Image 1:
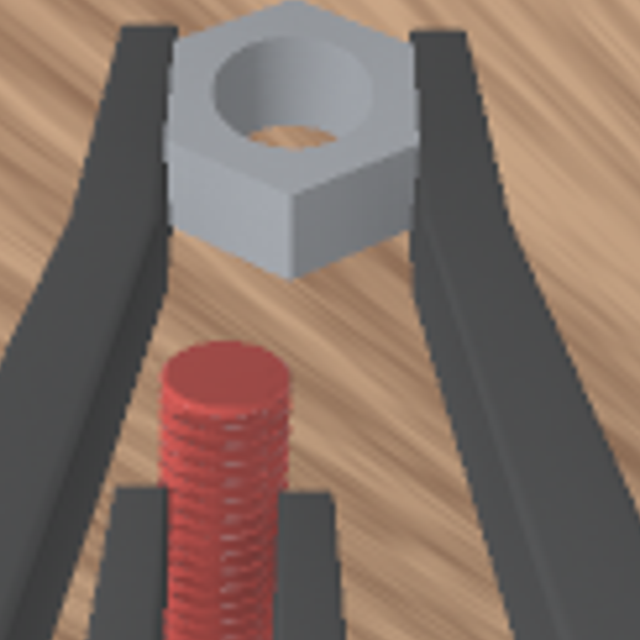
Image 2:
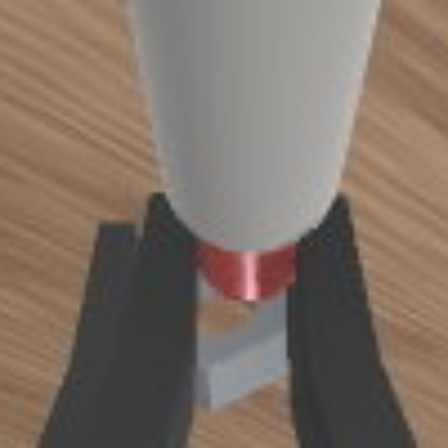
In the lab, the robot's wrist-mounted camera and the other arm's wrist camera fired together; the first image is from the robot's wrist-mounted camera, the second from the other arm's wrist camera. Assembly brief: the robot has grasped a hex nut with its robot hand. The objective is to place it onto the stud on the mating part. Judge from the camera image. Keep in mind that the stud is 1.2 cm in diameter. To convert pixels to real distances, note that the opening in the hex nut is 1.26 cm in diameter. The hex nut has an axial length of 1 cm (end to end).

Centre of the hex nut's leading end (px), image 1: [291, 179]
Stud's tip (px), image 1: [226, 373]
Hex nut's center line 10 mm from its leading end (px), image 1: [292, 92]
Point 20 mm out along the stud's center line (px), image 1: [233, 166]
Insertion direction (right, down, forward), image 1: [-0.05, 0.91, 0.42]
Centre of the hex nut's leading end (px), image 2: [209, 293]
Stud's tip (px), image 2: [249, 253]
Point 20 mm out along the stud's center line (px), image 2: [249, 292]
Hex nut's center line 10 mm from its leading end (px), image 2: [213, 336]
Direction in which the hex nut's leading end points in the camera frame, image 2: [-0.04, -0.58, -0.82]
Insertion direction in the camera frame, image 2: [-0.02, -0.23, -0.97]
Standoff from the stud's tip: 19.2 mm
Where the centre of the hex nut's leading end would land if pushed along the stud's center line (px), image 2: [205, 255]
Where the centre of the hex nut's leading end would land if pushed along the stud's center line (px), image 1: [281, 377]

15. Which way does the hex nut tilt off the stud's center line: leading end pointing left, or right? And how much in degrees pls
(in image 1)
Right, 2 degrees

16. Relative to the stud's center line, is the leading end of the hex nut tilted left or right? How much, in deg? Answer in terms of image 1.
Right, 2 degrees

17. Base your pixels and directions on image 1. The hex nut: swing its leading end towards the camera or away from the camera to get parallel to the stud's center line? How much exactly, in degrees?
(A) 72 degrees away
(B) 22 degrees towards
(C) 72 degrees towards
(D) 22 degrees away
B

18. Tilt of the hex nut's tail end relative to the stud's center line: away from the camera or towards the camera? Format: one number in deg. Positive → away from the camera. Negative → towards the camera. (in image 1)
-22

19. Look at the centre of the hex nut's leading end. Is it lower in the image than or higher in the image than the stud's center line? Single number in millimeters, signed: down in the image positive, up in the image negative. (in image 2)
+0.3
